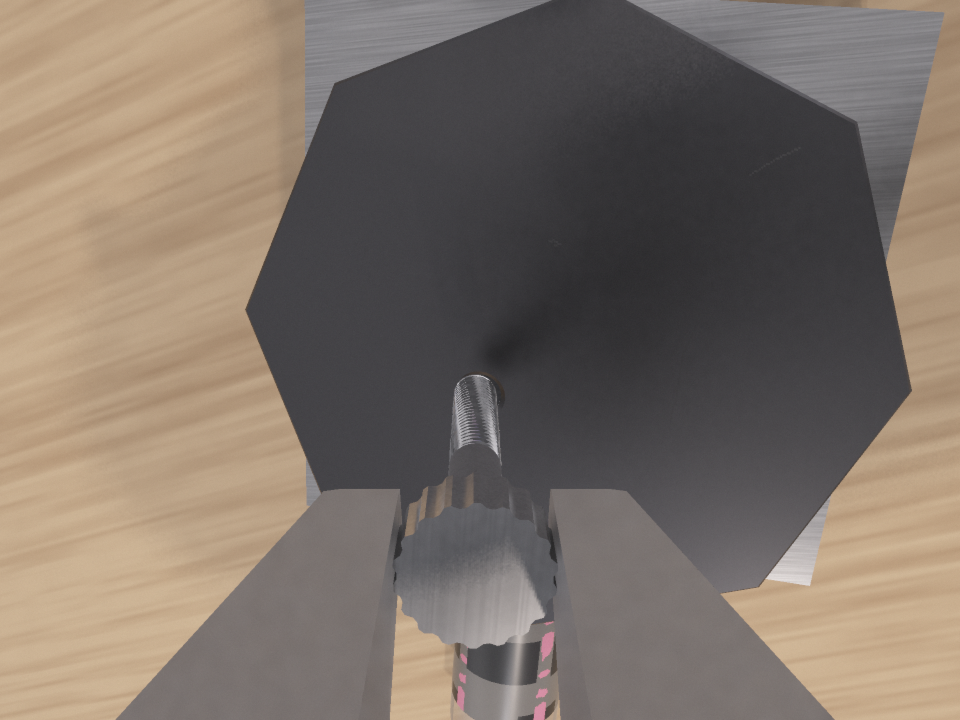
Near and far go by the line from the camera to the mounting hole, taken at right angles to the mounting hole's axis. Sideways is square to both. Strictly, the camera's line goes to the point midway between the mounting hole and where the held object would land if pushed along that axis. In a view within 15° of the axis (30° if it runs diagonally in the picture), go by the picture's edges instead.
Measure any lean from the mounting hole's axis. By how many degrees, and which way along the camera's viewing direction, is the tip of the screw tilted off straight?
5° away from the camera
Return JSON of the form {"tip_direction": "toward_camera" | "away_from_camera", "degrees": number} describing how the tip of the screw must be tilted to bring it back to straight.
{"tip_direction": "toward_camera", "degrees": 5}
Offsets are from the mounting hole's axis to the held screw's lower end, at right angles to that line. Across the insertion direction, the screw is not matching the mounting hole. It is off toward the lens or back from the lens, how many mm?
Toward the lens, 3.4 mm.
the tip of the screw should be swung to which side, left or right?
right
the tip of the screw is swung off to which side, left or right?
left
